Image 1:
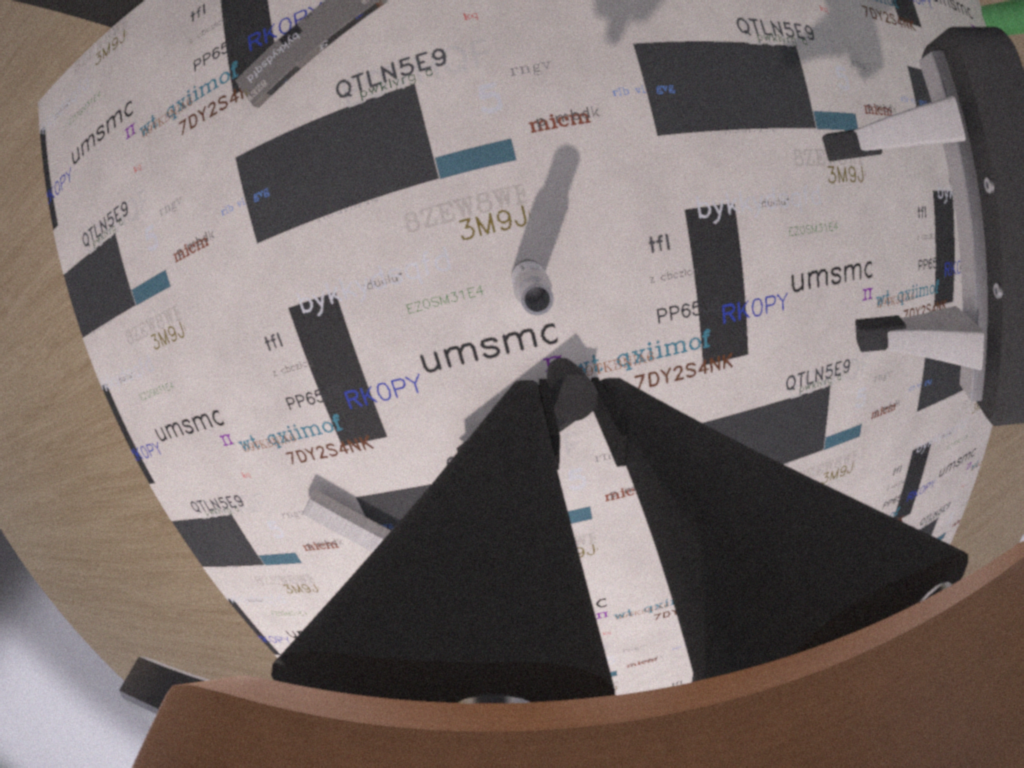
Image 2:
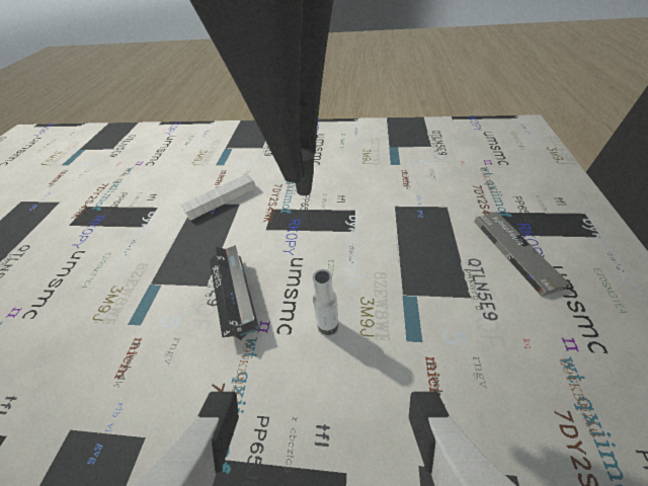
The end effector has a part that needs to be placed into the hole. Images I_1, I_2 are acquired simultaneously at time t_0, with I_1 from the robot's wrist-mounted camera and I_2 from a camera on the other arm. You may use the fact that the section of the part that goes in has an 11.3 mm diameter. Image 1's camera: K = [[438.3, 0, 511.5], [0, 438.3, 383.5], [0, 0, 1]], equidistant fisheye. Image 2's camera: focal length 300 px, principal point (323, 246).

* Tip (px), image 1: (561, 371)
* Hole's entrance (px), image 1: (537, 299)
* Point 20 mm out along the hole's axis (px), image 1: (540, 308)
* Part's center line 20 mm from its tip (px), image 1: (570, 392)
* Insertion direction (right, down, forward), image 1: [-0.02, -0.37, 0.93]
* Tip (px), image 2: (303, 190)
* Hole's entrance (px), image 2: (322, 277)
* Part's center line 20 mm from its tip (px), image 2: (303, 161)
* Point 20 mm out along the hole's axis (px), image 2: (320, 261)
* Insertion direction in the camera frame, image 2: [0.06, 0.65, 0.76]
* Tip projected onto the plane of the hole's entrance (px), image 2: (316, 276)
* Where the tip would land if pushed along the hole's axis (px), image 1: (538, 309)
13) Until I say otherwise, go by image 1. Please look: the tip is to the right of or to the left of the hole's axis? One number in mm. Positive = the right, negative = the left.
0.7
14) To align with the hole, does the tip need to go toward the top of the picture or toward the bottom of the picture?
Up
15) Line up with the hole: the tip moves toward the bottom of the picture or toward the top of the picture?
Up
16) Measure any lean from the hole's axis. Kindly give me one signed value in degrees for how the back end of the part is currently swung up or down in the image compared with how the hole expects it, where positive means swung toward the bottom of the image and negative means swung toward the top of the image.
-5.3°
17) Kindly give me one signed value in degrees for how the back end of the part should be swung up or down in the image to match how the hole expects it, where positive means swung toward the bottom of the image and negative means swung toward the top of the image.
+5.3°
